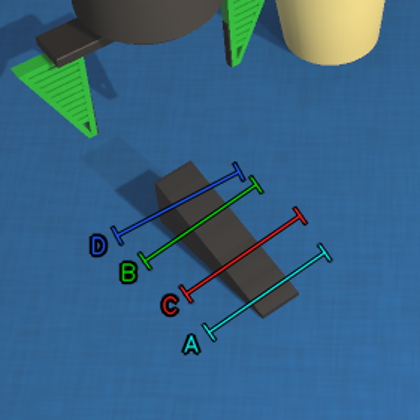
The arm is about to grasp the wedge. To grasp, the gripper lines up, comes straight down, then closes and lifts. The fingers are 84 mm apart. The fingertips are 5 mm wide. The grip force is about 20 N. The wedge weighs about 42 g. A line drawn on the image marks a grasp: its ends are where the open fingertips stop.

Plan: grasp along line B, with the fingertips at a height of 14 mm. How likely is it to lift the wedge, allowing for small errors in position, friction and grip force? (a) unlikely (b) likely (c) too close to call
b
